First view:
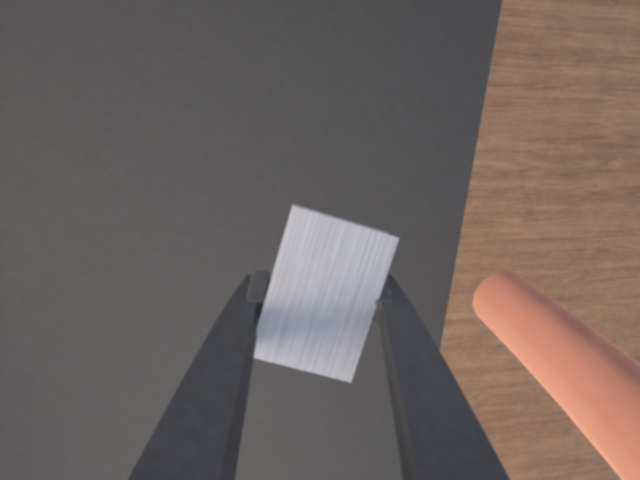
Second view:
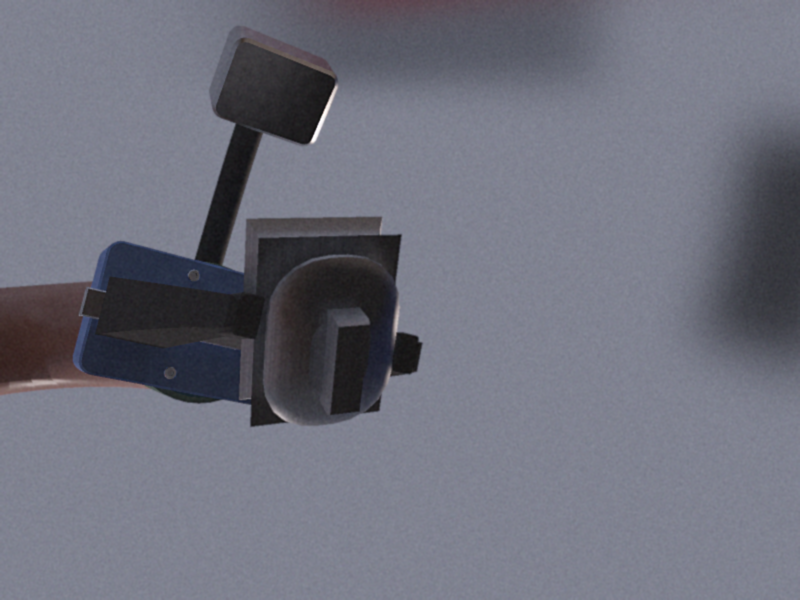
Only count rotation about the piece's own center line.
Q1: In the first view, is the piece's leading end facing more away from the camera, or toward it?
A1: Away
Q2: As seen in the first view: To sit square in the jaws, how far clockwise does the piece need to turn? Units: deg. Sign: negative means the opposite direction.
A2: -17
